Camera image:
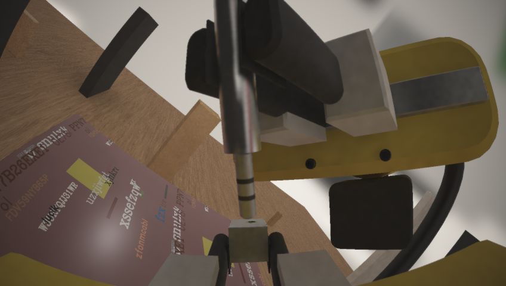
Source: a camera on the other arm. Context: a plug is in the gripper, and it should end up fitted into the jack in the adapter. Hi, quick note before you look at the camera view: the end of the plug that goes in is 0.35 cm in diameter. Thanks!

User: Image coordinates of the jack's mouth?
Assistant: (251, 221)

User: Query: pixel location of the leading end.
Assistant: (248, 216)

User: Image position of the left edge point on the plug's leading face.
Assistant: (242, 217)

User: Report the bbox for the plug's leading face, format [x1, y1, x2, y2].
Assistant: [242, 214, 254, 219]

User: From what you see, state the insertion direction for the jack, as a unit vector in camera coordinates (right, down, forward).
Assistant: [0.04, 0.99, -0.17]

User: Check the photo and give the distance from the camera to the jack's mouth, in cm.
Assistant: 11.5 cm

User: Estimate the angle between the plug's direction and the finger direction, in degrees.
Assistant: 103°

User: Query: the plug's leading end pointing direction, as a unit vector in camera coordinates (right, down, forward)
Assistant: [0.08, 0.99, 0.09]

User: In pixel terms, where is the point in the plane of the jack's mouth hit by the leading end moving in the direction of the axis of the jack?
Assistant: (250, 272)

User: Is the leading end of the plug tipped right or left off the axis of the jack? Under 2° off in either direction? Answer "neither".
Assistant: Right

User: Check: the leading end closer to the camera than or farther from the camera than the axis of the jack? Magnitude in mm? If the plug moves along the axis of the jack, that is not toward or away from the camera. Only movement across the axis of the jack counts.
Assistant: Unclear from this view: somewhere between 72.0 mm closer and 60.0 mm closer. A closer look or another angle would help.

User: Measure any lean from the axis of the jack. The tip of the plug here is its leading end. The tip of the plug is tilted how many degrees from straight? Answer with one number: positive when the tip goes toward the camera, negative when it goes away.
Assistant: -15°
